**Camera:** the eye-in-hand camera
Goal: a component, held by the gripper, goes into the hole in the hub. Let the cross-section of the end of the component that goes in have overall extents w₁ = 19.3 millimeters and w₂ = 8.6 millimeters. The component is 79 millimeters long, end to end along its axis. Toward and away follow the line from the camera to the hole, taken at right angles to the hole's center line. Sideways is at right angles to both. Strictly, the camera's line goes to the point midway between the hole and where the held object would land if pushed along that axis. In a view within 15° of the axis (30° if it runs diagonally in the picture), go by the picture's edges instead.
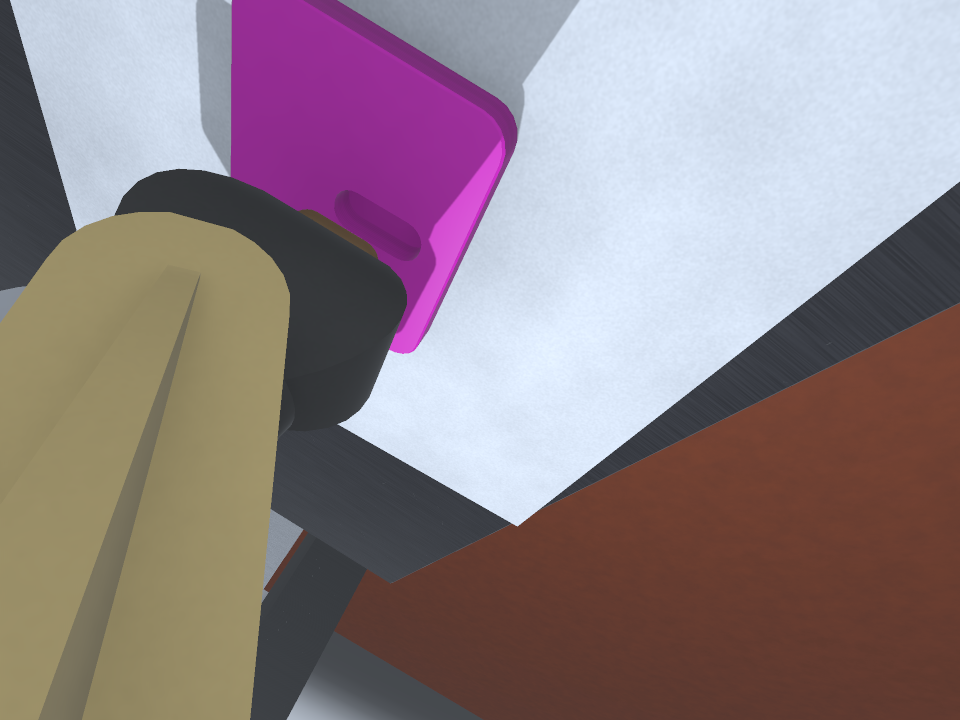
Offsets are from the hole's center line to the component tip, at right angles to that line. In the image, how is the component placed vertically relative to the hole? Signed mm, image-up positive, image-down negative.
+3 mm
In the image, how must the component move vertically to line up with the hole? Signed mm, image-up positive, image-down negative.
-3 mm
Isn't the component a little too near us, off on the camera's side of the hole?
No
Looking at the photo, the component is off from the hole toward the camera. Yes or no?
No
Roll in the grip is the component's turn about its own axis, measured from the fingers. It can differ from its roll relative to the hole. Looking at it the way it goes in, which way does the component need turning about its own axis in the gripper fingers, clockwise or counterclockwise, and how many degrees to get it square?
5° clockwise
